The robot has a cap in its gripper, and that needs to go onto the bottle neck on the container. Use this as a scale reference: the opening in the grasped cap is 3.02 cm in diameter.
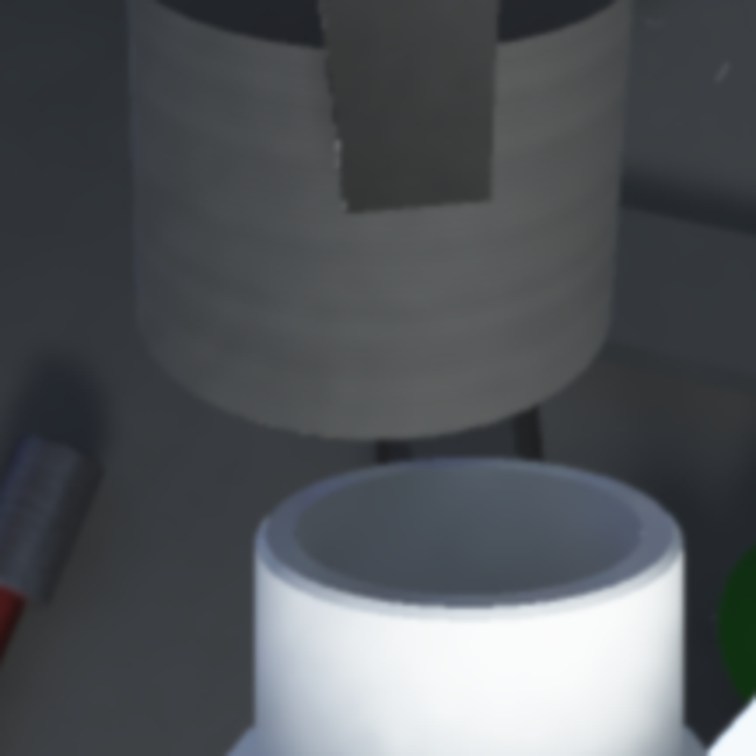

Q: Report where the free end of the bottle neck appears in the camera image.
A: [469, 524]
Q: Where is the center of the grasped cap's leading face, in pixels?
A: [375, 296]
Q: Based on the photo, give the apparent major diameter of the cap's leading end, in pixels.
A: 473
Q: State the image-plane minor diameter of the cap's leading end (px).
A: 257
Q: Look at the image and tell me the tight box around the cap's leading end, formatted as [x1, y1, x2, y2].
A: [137, 184, 609, 442]
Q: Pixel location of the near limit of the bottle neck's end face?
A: [475, 608]
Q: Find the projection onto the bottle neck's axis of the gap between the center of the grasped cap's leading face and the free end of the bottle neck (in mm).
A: 15
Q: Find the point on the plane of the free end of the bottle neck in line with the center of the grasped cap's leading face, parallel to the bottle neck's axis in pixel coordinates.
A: [375, 513]
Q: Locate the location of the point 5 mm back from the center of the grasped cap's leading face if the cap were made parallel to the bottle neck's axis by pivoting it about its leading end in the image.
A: [375, 225]
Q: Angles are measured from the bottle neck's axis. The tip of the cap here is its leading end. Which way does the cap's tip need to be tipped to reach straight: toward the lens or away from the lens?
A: Toward the lens, by 18.8°.
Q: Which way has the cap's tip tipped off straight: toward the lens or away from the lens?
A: Away from the lens, by 18.8°.
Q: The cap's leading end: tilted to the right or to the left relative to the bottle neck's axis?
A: Left
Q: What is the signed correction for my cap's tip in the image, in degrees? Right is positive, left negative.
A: 1.6°
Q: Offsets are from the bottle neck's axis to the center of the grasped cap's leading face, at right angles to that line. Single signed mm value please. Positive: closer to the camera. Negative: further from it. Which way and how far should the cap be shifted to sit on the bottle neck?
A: 2
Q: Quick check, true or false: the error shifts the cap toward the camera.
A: False
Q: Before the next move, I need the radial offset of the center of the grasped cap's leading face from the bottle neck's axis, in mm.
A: 7
